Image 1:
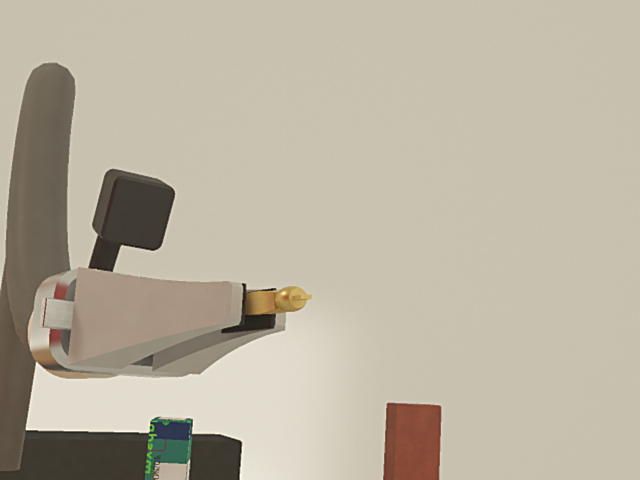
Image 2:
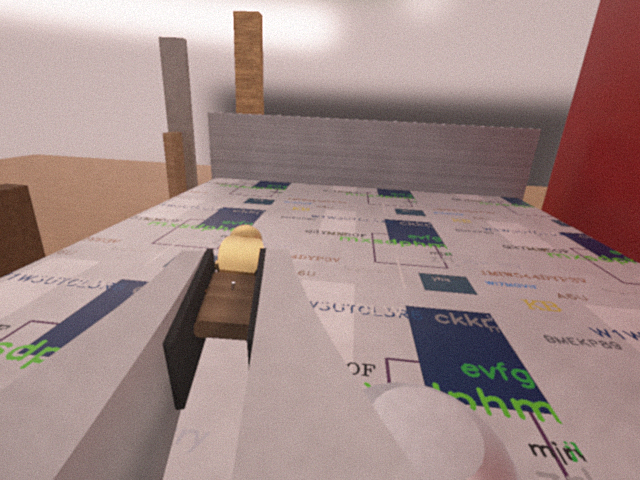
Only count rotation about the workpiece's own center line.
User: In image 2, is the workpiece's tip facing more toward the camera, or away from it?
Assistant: away

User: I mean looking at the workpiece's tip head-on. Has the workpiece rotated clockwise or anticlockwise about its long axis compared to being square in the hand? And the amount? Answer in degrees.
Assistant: anticlockwise, 9°

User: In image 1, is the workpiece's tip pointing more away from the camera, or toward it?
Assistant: toward
